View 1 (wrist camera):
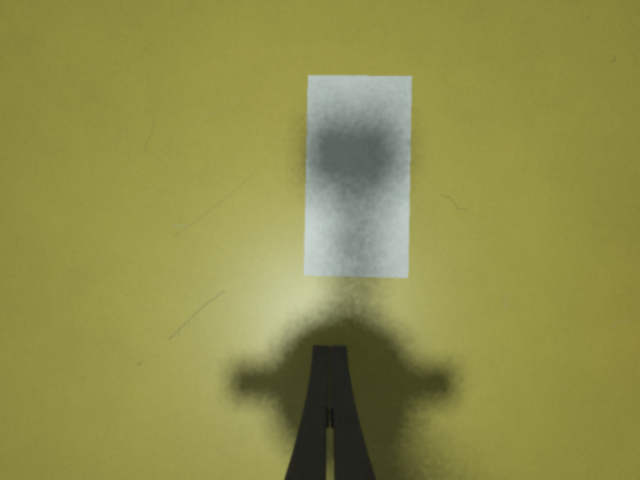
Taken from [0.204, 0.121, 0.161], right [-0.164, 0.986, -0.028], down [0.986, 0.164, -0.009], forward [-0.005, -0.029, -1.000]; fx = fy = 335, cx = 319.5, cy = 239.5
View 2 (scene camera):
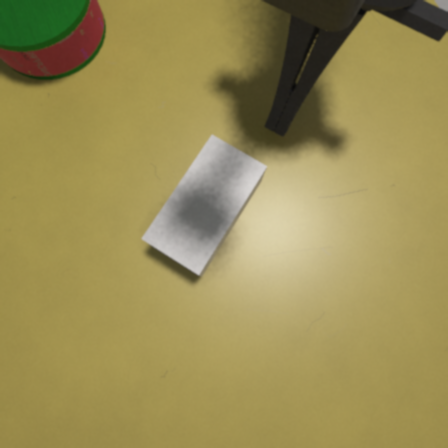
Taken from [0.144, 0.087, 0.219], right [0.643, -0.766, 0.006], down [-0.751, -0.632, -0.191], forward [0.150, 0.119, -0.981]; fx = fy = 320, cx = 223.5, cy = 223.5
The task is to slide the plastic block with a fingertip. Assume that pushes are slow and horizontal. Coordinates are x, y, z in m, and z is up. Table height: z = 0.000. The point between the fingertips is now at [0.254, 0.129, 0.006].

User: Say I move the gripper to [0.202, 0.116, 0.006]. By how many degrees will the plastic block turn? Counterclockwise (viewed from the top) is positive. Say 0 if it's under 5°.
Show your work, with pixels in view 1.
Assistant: The push goes from [329, 354] to [320, 236].
In view 1, it goes mostly up.
The center of mass is at [354, 182]. Projected to the push's height, it's at [353, 186].
The push's line passes left of the center of mass.
Pushing up, left of the center of mass, turns it clockwise.
Answer: -7
